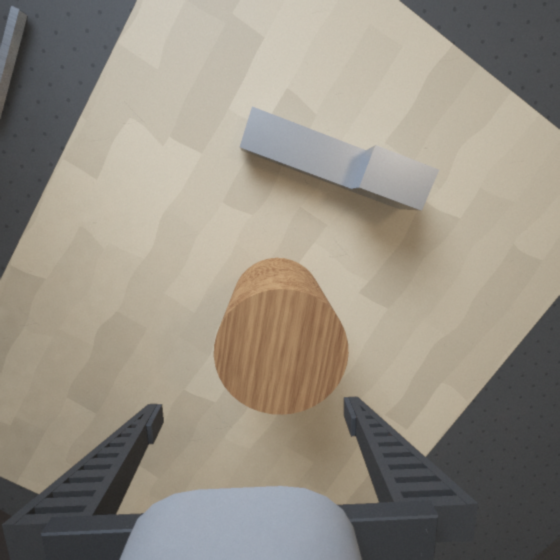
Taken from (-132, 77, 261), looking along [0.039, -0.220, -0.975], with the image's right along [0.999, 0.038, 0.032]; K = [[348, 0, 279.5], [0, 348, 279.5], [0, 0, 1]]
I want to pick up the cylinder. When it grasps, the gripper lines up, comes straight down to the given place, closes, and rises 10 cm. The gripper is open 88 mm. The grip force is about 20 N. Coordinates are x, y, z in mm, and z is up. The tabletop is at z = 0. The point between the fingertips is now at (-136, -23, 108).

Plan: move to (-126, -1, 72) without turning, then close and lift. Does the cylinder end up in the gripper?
Yes

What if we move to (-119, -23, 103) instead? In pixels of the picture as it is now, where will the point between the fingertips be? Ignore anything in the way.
(288, 404)

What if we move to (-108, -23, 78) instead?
(305, 380)

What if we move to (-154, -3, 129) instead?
(210, 396)

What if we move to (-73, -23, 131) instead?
(399, 443)
